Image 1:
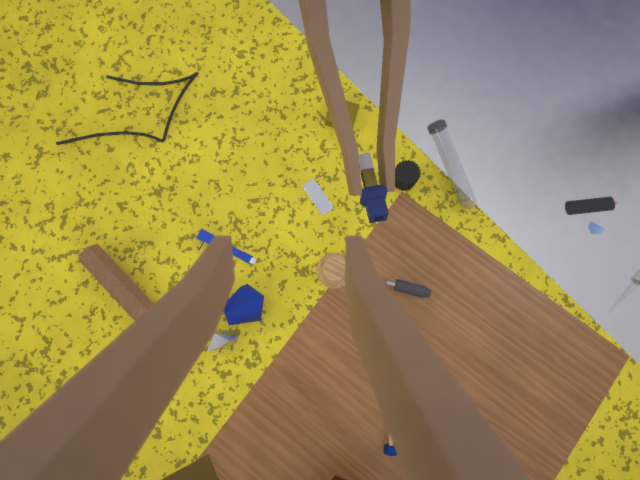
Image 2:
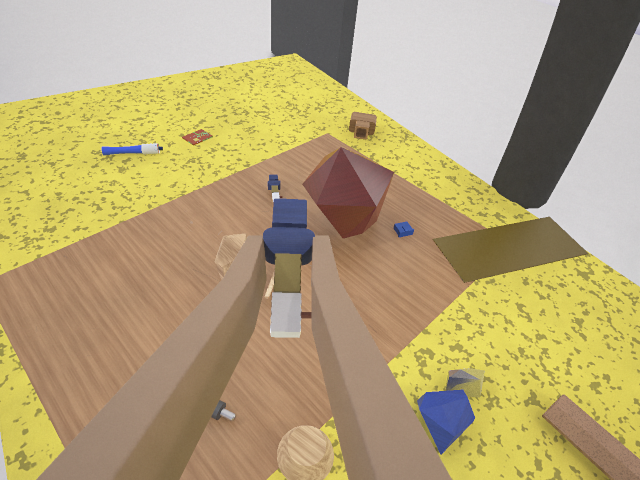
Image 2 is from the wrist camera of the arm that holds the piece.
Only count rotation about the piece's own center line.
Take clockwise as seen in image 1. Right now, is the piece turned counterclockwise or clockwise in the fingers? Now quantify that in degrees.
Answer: 5° counterclockwise
